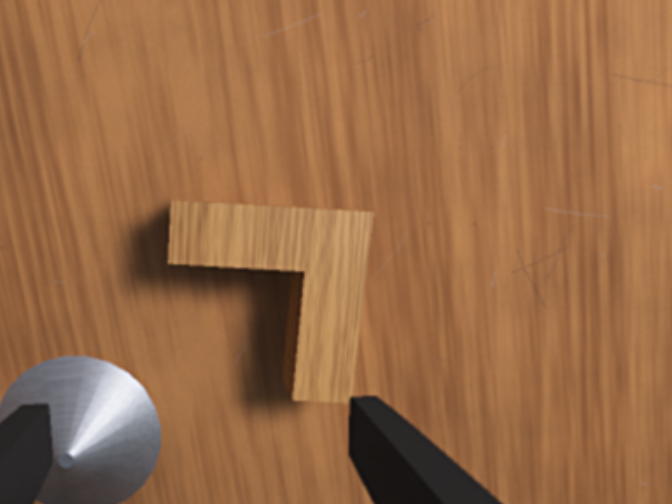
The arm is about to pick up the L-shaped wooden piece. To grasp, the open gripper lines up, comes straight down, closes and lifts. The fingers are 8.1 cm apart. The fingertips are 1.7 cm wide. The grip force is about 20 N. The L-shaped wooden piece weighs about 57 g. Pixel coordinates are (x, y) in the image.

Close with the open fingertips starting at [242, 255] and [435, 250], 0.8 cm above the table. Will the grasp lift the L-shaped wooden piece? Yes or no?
No
